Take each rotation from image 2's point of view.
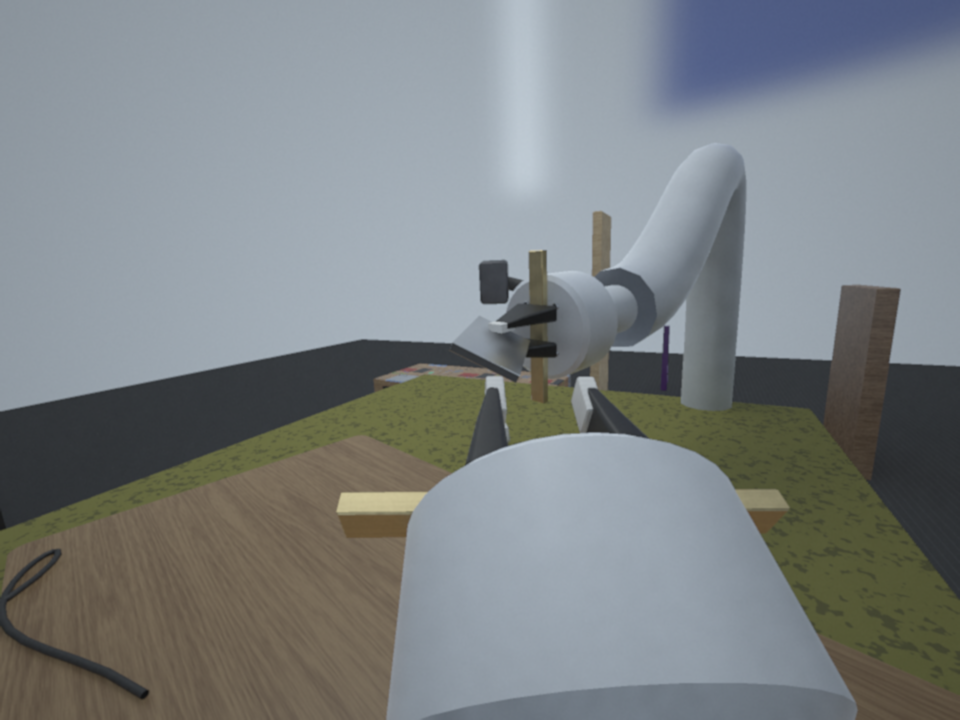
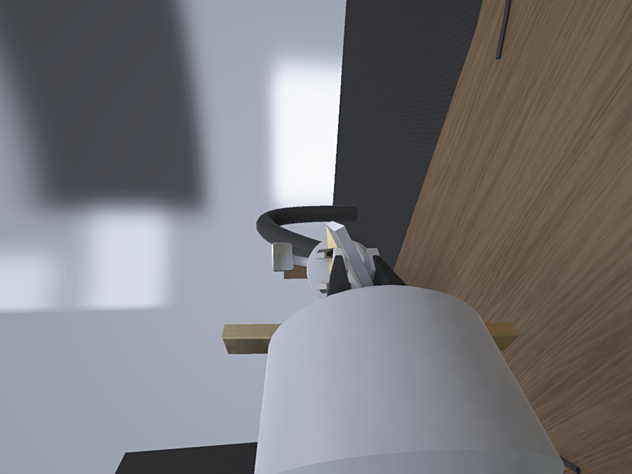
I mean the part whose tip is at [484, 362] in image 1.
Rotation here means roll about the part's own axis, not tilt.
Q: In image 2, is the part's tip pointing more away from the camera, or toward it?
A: away
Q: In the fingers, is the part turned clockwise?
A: no
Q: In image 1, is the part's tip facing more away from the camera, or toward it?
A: toward
